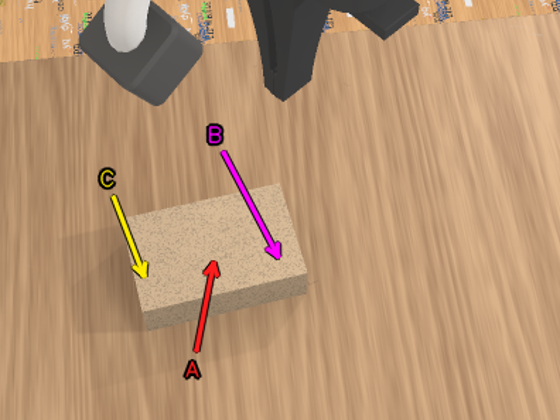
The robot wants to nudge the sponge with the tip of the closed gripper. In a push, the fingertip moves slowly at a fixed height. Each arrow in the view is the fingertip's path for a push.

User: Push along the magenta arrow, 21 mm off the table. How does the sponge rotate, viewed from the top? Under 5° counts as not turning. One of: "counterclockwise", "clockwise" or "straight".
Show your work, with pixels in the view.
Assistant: The push goes from (223, 152) to (277, 256).
In the view, it goes mostly down.
The center of mass is at (214, 256). Projected to the push's height, it's at (213, 250).
The push's line passes right of the center of mass.
Pushing down, right of the center of mass, turns it clockwise.
Answer: clockwise
